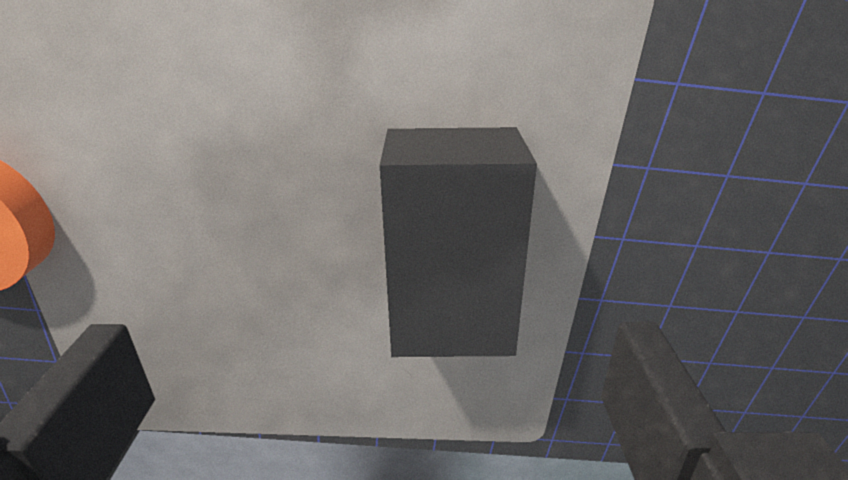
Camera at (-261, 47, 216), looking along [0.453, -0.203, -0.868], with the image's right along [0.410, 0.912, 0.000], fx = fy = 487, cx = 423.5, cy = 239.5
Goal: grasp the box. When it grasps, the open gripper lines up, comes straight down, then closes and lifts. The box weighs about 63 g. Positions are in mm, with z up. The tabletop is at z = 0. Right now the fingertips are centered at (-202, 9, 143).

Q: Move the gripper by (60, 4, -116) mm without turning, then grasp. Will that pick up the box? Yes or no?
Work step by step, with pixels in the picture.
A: Open fingertips: (364, 268) and (566, 267)
Their height above the table: 28 mm
Way in: clear.
The fingers overlap it by 18 mm from their tips.
Width at the pads: 58 mm
Once gripped, the pads press on it head-on.
Weight: about 63 g
Center of mass: (452, 244), 10 mm horizontally from the middle of where it's gripped
The pads can hold that.
Answer: Yes
